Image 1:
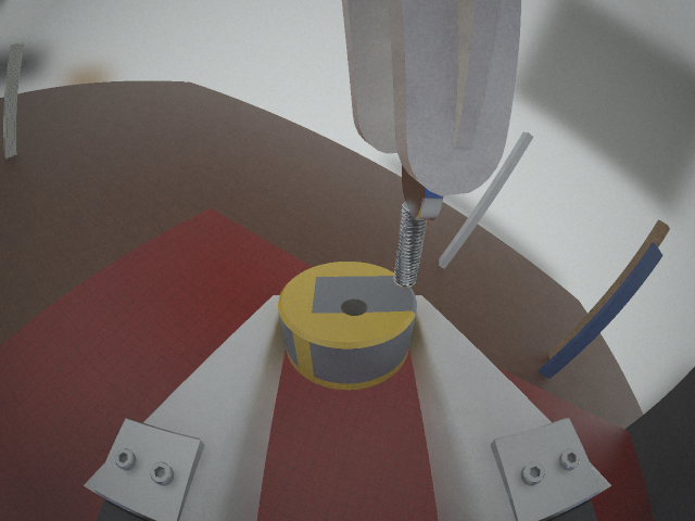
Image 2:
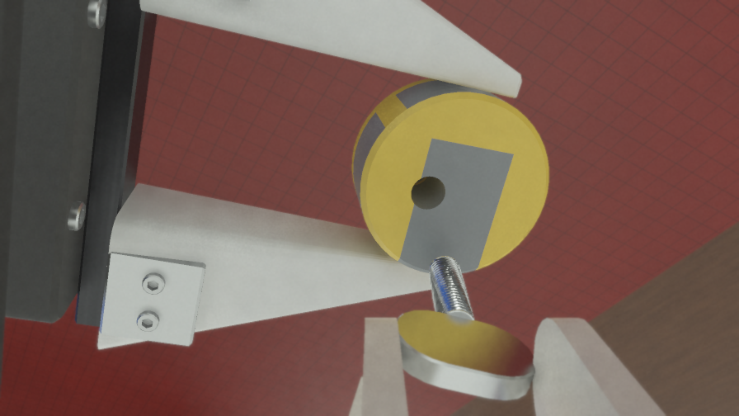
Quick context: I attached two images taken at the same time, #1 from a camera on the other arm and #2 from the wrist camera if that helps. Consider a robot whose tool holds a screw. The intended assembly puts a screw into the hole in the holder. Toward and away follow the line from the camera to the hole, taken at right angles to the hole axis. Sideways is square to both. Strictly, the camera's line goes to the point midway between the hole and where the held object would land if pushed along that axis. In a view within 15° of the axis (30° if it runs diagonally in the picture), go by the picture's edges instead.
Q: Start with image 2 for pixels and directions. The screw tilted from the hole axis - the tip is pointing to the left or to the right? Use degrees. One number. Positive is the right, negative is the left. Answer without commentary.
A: 6
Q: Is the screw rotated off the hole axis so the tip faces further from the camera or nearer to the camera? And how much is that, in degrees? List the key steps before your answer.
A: Tip at (444,269)
30 mm back along its center line: (463,358)
If it were straight, that would be at (493,365)
The difference has a component of 18.7 px nearer to the camera
At about 5.71 px/mm, that's 18.7 / 5.71 = 3.3 mm
Its back end leans asin(3.3 / 30) = 6° that way, so its tip points further from the camera
Answer: Further, 6 deg
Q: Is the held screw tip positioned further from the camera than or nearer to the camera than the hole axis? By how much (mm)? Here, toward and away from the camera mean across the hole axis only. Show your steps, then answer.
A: Image 2: tip at (444,269), hole at (428,193)
Image 1: tip at (404,280), hole at (354,307)
Let g be the gap along the axis, d the offset away from image 2's camera, and s the offset to the right in image 2
s ≈ -4.4 mm
In image 2 it looks 13.8 mm out along the axis: 0.4 g + 0.92 d + 0.04 s = 13.8
In image 1 it looks 7.0 mm out along the axis: 0.78 g + 0.45 d + 0.45 s = 7.0
Solving: g = 3.7 mm, d = 13.6 mm
Answer: Further, 13.6 mm
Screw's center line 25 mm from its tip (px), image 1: (417,190)
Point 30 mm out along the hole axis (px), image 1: (356,184)
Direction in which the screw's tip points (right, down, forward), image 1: [0.01, 0.78, 0.62]
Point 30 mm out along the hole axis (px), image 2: (473,265)
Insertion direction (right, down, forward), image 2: [-0.12, -0.36, 0.92]
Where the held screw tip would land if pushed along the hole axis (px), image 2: (439,261)
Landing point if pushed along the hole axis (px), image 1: (403,291)
